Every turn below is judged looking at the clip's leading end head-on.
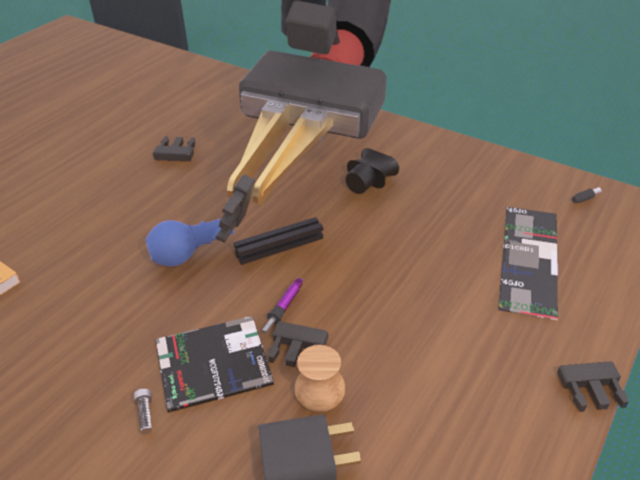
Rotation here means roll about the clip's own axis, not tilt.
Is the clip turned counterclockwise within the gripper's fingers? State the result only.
No
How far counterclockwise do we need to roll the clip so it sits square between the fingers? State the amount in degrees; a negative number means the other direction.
17
